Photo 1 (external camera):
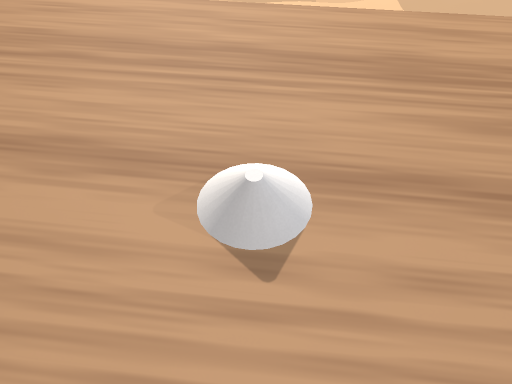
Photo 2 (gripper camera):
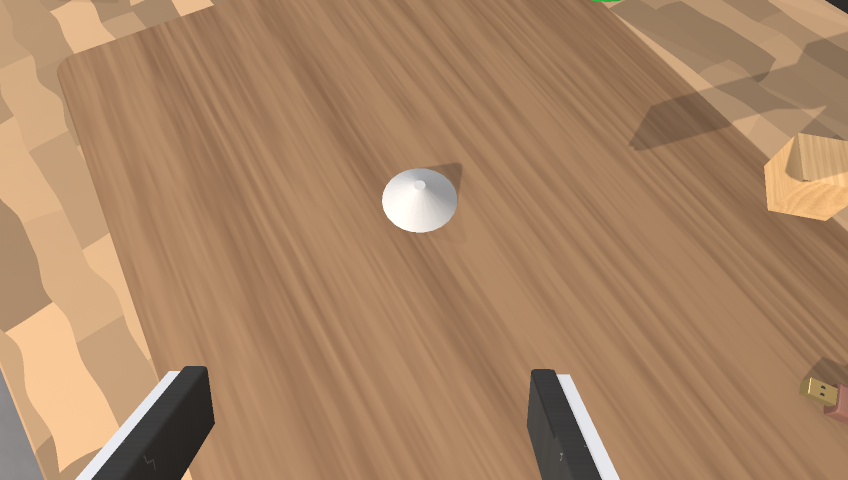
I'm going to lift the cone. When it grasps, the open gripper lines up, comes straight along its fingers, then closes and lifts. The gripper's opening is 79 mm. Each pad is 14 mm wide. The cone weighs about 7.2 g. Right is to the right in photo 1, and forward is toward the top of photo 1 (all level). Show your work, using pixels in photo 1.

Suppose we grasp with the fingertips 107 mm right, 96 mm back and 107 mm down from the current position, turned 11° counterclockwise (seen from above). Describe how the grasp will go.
Open fingertips: (229, 294) and (328, 136)
Their height above the table: 9 mm
Way in: clear.
The fingers overlap it by 14 mm from their tips.
They meet a corner or a slope.
That's too steep for friction to hold.
Answer: It slips out of the fingers as they lift.
